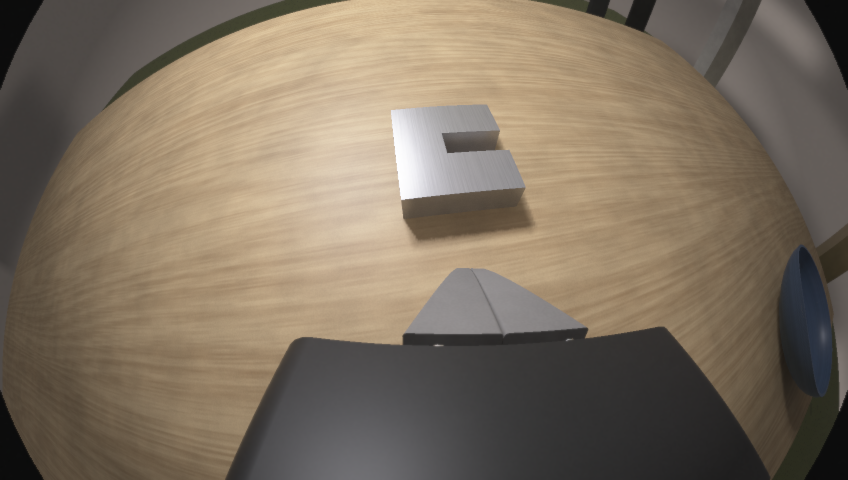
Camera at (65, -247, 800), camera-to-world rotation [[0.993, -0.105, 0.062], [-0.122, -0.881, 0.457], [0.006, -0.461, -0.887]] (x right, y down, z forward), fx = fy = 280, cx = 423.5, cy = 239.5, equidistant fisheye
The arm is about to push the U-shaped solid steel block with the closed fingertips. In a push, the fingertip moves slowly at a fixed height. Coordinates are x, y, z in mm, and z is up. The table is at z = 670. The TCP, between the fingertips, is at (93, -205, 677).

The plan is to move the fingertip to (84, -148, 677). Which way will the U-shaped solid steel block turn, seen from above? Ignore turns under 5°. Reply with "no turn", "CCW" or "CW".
CW

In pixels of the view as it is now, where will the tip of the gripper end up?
(434, 183)

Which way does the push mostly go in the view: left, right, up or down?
up

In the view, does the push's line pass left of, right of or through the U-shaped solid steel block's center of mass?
Left of it

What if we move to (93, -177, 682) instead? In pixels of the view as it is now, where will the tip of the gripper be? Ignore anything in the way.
(459, 220)

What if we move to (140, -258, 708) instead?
(619, 357)

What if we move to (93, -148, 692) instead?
(451, 164)
